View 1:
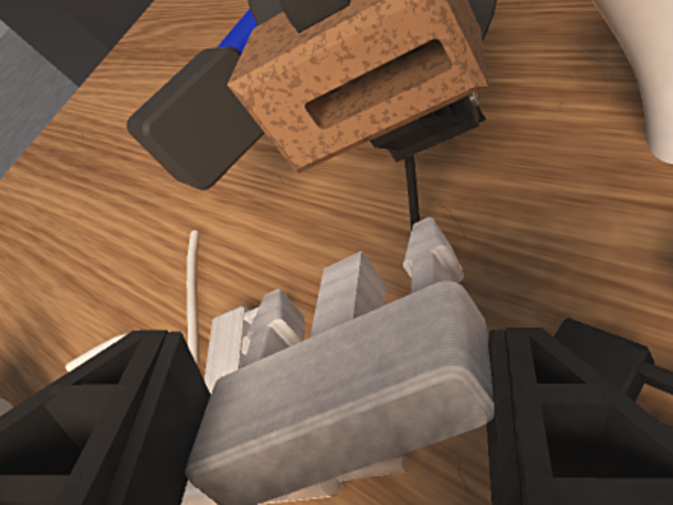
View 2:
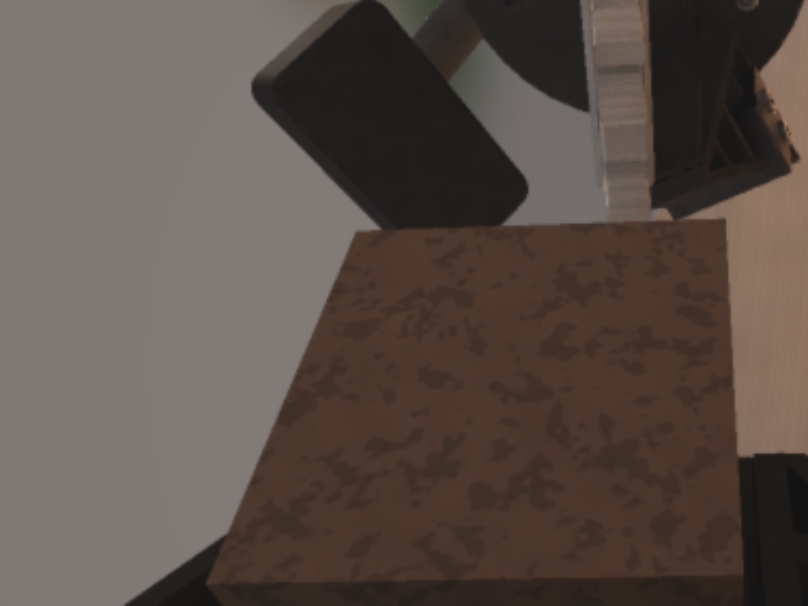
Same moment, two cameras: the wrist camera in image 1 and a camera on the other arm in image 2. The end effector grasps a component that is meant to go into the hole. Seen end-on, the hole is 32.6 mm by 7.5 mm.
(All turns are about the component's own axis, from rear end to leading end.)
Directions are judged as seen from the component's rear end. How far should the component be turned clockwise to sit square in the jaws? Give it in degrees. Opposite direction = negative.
27.7
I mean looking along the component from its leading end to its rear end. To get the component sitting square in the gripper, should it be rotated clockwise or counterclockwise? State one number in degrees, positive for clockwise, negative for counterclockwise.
-27.7
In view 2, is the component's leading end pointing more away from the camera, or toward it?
Toward
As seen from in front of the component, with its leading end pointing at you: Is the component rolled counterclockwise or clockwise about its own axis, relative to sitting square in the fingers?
Clockwise
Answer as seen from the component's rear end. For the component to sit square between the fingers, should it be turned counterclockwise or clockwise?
Clockwise
